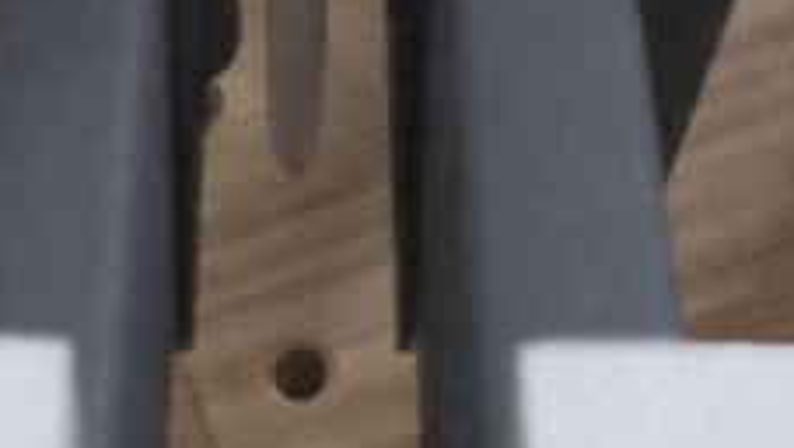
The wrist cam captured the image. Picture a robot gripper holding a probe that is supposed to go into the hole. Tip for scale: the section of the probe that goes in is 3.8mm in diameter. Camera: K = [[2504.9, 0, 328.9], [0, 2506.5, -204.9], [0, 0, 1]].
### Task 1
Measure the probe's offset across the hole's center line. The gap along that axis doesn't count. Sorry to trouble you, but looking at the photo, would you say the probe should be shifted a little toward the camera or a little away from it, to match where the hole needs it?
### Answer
toward

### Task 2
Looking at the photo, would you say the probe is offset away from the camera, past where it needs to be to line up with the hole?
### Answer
Yes
